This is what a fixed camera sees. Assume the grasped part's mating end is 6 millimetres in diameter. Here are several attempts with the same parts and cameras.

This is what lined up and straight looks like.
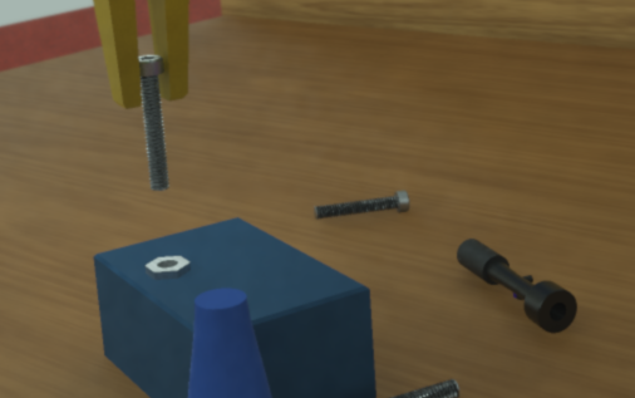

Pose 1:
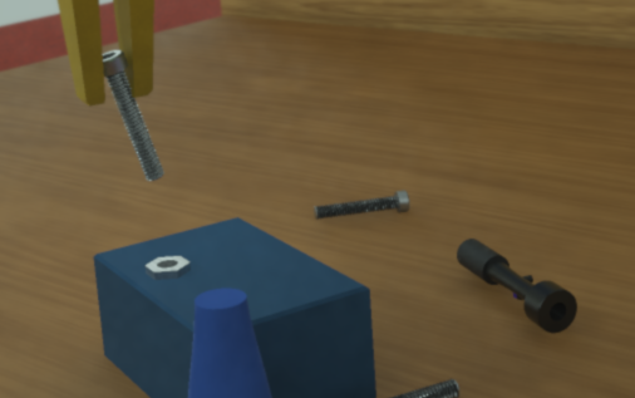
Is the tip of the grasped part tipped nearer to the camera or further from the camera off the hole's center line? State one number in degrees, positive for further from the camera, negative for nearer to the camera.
5
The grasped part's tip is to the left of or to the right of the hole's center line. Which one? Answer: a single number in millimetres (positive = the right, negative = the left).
-1
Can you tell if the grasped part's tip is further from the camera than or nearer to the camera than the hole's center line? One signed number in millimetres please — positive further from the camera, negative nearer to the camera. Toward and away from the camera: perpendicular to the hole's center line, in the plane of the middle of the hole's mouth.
-1
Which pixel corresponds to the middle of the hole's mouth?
(167, 263)
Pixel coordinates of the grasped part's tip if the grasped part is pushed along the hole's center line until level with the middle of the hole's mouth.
(164, 265)
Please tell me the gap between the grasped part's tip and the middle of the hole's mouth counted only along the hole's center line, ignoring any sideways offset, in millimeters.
29

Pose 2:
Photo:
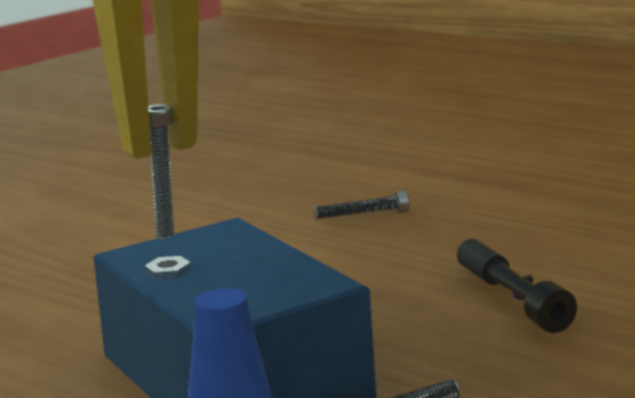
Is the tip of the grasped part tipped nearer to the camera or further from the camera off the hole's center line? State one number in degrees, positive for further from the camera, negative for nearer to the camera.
1
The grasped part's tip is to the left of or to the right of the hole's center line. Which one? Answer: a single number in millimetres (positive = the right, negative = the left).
0
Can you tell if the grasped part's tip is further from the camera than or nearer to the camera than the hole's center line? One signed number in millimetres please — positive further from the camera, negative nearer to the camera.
0
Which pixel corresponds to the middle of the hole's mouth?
(167, 263)
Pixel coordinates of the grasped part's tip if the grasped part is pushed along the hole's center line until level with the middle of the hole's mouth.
(167, 264)
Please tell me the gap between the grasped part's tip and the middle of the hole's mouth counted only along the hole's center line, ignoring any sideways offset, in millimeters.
9

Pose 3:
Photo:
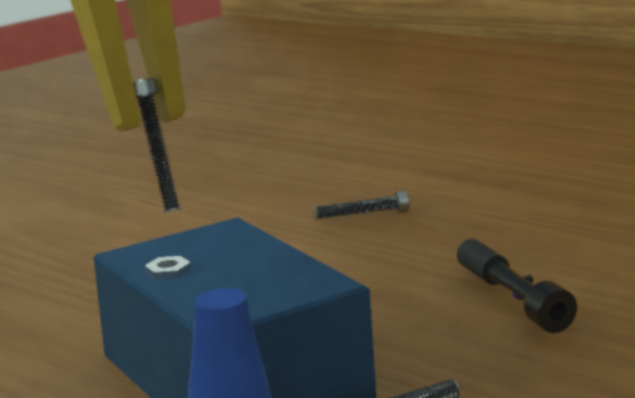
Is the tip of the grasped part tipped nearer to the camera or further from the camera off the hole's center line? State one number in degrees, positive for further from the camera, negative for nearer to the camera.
-19
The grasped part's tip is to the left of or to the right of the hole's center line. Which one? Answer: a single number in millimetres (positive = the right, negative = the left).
3
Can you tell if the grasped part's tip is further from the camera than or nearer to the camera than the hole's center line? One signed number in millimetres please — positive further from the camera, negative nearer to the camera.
-5
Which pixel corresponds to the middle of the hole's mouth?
(167, 263)
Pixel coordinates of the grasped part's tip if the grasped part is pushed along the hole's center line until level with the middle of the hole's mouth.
(178, 268)
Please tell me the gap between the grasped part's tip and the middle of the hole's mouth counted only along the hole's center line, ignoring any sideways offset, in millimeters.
19

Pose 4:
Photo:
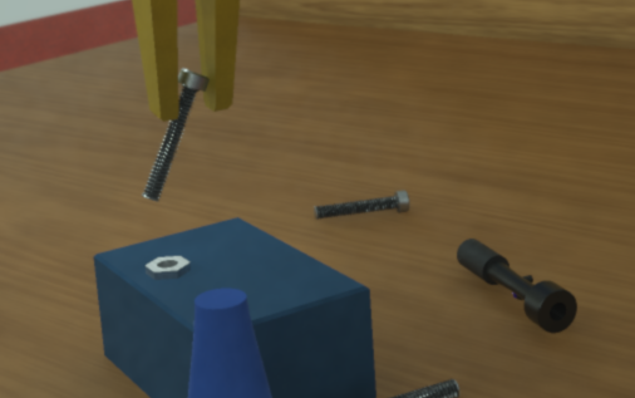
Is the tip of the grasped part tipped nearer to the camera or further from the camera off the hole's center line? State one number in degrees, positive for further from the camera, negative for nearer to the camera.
-11
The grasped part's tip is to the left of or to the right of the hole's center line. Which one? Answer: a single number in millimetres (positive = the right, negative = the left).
-3
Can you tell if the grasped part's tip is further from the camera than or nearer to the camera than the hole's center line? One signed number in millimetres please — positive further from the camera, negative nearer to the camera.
-1
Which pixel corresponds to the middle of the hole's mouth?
(167, 263)
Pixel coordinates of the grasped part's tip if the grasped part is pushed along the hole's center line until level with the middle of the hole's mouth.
(157, 266)
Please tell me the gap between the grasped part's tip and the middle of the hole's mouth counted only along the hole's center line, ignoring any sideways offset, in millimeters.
22

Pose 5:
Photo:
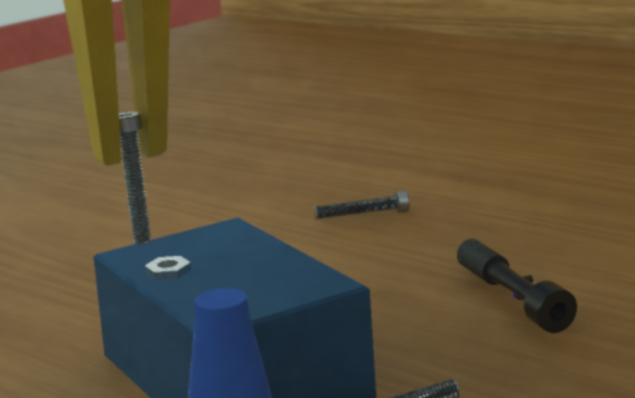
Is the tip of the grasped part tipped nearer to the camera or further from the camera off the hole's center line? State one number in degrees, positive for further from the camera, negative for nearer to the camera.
-5
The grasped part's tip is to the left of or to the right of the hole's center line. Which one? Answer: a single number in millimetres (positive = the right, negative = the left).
-7
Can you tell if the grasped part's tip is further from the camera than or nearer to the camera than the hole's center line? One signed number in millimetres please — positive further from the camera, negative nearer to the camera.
6
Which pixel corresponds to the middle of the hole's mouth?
(167, 263)
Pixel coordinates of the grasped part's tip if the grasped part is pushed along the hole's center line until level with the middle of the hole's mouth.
(144, 259)
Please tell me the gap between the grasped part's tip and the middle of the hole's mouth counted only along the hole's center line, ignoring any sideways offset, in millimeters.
6
